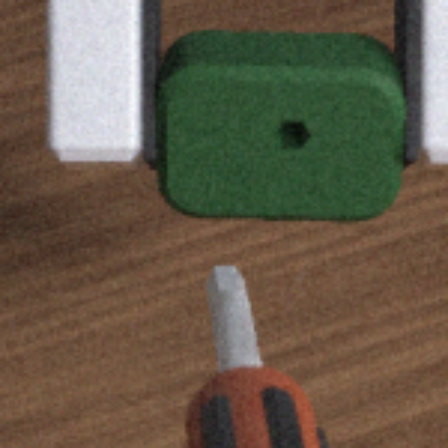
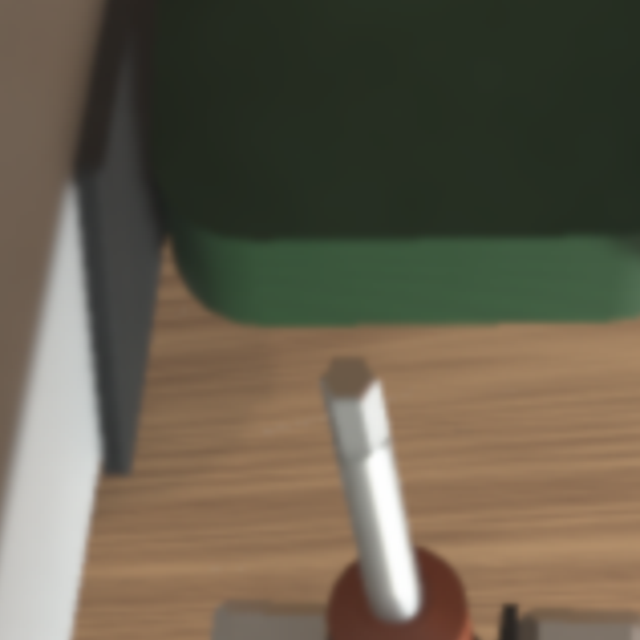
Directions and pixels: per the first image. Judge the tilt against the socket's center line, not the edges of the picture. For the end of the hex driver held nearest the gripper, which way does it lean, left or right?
right

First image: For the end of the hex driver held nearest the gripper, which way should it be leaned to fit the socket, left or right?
left

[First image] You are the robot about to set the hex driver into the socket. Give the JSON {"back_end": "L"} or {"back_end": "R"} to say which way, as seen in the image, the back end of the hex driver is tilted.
{"back_end": "R"}

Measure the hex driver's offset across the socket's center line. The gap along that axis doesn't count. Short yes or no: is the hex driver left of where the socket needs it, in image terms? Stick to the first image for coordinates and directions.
Yes

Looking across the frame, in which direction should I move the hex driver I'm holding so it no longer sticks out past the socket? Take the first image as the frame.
To the right.

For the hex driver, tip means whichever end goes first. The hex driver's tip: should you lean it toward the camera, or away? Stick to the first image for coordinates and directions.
toward

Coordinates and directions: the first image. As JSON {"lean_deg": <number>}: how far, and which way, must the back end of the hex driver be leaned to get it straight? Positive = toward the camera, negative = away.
{"lean_deg": -7}

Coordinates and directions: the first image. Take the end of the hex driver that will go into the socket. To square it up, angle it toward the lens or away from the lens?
Toward the lens

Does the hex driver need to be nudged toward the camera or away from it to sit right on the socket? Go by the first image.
Toward it
